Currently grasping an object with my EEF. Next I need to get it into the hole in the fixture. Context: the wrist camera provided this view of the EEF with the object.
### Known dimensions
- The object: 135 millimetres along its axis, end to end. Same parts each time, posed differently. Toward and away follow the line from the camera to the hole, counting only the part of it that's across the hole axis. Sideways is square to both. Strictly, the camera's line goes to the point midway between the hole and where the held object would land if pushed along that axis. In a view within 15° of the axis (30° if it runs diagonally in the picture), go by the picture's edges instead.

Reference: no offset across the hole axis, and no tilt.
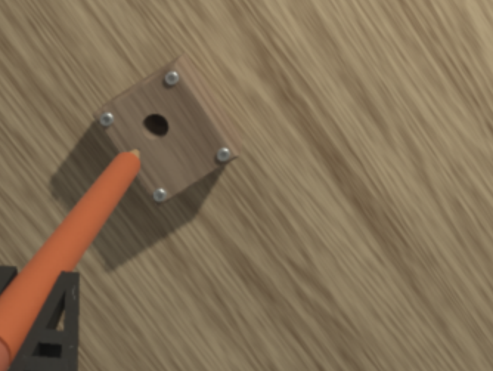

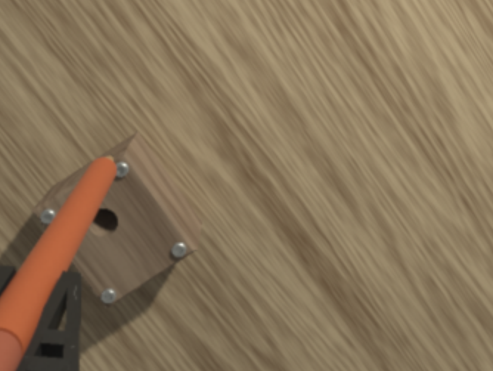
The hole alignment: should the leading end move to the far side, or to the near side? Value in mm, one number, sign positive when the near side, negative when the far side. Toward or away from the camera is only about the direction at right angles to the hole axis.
-30.0
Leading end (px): (111, 155)
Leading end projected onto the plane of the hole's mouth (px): (115, 150)

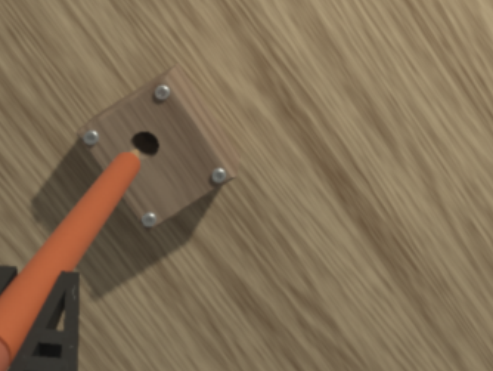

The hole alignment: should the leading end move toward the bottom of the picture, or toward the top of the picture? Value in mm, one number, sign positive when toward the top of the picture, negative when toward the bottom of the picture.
-1.6
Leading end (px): (138, 149)
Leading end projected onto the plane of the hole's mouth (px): (144, 141)

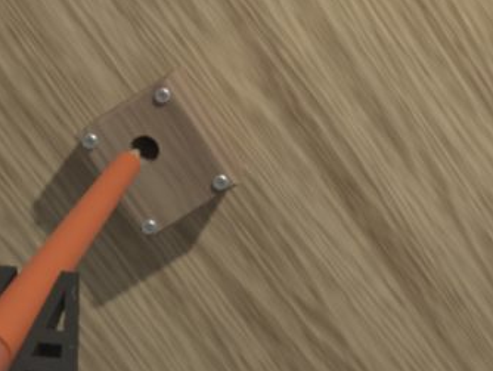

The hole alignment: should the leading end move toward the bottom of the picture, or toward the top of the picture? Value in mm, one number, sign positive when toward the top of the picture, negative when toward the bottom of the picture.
-1.0
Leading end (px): (138, 149)
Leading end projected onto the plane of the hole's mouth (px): (139, 147)
